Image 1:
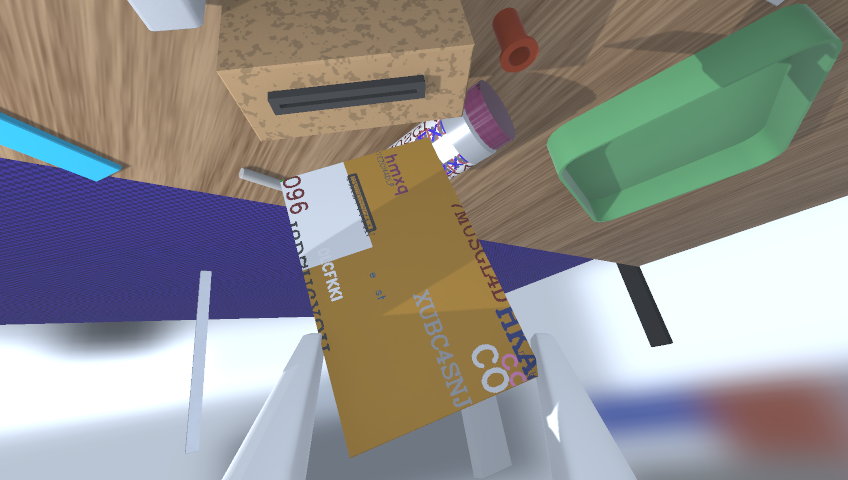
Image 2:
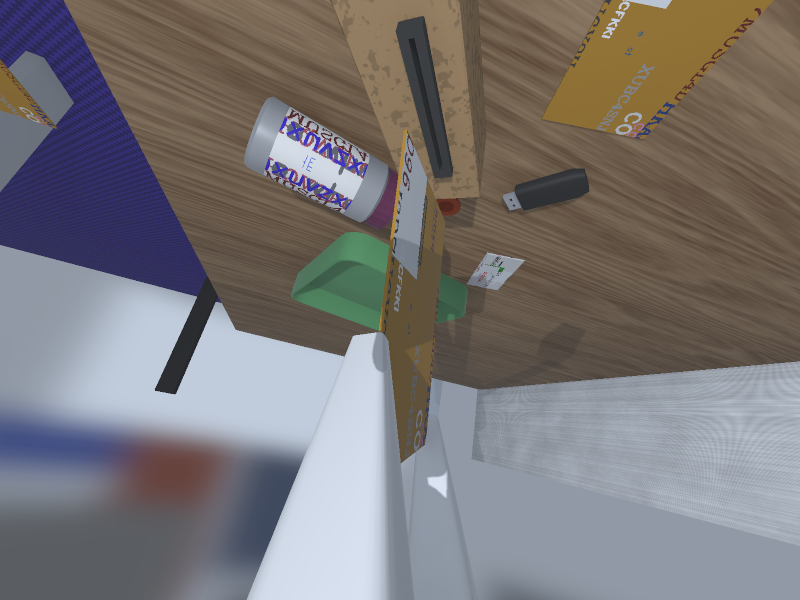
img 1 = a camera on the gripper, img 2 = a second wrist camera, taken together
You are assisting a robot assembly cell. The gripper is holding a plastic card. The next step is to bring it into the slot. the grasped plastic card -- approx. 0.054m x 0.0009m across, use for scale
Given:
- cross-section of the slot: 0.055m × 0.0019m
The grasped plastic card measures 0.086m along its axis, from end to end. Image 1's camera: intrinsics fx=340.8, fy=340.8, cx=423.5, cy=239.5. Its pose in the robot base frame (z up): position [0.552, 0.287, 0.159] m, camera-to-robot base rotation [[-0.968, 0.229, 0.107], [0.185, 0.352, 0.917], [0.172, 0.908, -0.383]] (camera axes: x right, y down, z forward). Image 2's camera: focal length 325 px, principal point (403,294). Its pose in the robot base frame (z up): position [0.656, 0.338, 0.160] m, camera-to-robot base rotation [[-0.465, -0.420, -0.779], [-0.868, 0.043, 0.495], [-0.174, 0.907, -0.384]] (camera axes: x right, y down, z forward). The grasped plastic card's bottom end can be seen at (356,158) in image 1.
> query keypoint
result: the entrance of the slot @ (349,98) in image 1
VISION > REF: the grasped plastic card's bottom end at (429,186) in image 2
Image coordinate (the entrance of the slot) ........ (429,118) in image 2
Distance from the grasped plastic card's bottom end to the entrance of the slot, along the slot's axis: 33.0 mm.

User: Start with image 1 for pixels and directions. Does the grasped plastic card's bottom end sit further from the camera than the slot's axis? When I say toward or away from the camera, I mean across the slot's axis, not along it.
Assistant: No
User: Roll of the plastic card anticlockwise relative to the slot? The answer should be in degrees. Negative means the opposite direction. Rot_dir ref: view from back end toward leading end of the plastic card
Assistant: 0
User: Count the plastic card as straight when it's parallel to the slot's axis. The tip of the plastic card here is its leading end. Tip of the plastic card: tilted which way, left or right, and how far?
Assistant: 11° to the left
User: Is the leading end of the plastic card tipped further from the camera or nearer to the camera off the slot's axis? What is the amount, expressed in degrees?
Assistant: 2° further
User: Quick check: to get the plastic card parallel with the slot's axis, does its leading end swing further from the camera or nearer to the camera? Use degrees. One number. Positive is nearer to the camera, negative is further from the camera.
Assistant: +2
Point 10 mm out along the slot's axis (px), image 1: (352,117)
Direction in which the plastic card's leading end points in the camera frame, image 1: [-0.36, -0.86, 0.37]
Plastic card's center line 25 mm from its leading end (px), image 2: (422,256)
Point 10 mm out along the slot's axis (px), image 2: (425,137)
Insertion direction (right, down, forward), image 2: [0.17, -0.91, 0.38]
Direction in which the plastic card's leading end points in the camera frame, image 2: [0.11, -0.97, 0.22]
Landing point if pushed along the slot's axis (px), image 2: (441,117)
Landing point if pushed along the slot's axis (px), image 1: (348,89)
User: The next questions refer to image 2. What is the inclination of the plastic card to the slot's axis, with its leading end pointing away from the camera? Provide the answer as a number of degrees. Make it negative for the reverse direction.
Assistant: -10
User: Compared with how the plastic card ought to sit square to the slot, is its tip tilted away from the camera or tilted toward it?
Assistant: Toward it
